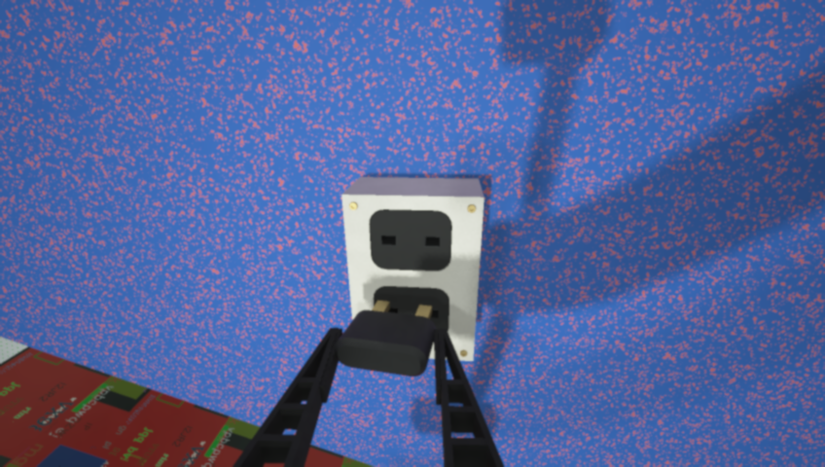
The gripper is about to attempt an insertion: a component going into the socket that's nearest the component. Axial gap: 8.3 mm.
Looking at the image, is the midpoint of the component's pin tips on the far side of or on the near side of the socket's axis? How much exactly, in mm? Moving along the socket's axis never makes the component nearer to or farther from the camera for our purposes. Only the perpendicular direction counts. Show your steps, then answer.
Tip at (404, 306), socket at (411, 313)
Gap along the axis ≈ 8.3 mm
Pushed straight in, it lands at (406, 297)
Its miss has a component of 14.5 px to the near side
Scale that way ≈ 1.57 px/mm
Offset = 14.5 / 1.57 = 9.2 mm
So: 9.2 mm to the near side
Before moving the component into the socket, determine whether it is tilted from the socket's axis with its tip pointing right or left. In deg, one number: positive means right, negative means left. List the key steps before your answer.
Tip at (404, 306)
30 mm back along its center line: (388, 338)
If it were straight, that would be at (396, 344)
The difference has a component of 9.0 px left
At about 2.29 px/mm, that's 9.0 / 2.29 = 3.9 mm
Its tail end leans asin(3.9 / 30) = 7° that way, so its tip points right
So: 7
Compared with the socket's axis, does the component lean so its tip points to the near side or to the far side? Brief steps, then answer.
If it were straight, the component would be seen about 34° from end-on
It's seen about 31° from end-on
Its tail end leans 34 - 31 = 3° to the near side, so its tip points to the far side
So: far side
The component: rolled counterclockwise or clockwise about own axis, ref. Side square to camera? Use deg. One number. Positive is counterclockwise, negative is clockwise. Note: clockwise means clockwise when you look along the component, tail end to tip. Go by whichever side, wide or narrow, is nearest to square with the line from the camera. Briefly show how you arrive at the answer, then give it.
Across its tip, its midline runs from (378, 303) to (431, 309)
Square to the camera, that would run from (380, 293) to (429, 318)
So it's rolled about 23° counterclockwise
So: 23
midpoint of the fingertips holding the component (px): (388, 335)
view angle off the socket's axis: 35°
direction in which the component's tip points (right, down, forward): [0.21, -0.29, 0.93]
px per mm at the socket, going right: 1.8
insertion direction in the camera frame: [0.10, -0.37, 0.92]
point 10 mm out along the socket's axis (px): (409, 324)
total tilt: 8°
